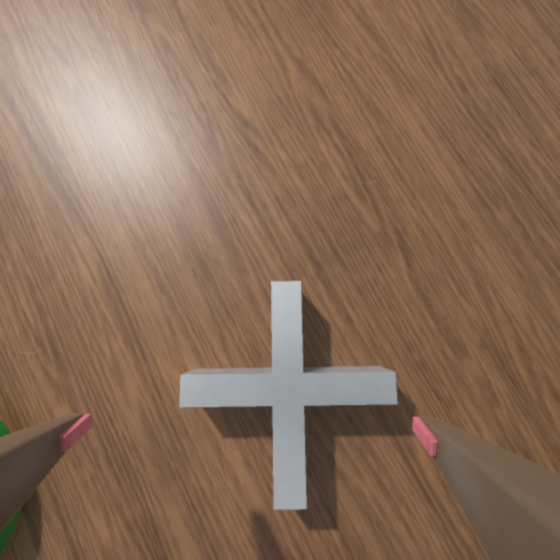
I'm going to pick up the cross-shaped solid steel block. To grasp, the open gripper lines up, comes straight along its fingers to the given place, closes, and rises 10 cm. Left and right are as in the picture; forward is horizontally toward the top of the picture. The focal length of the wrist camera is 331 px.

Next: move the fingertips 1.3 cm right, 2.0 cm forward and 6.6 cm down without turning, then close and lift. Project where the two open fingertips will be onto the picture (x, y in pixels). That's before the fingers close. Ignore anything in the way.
[189, 348] and [386, 349]

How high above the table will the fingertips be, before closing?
1.7 cm

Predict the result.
It's held firmly, and lifts cleanly.
